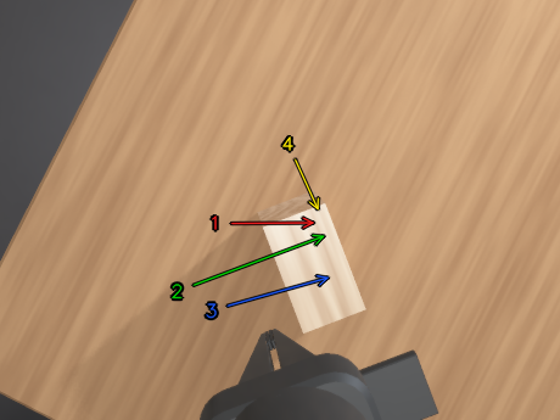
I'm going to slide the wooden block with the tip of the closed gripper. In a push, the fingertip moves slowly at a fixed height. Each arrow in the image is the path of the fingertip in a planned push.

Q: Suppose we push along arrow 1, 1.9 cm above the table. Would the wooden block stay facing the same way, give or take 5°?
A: No.
